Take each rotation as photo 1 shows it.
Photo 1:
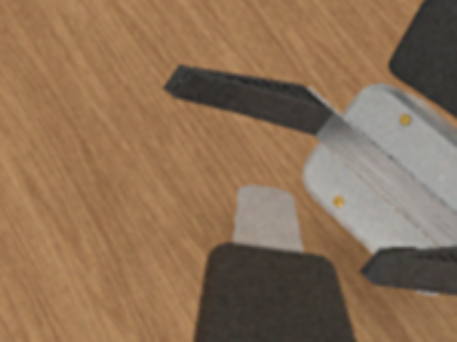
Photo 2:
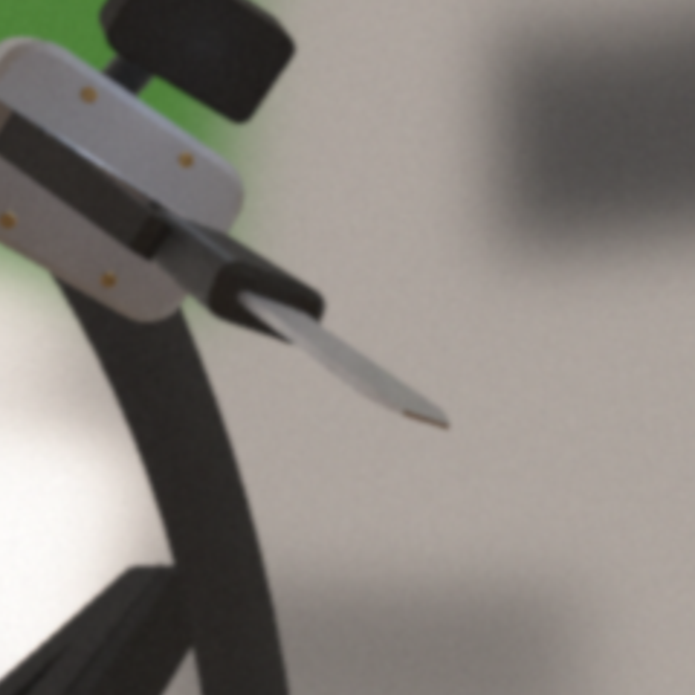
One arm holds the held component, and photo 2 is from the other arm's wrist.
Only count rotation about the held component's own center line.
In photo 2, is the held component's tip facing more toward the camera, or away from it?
Toward

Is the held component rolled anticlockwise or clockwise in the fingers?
Clockwise
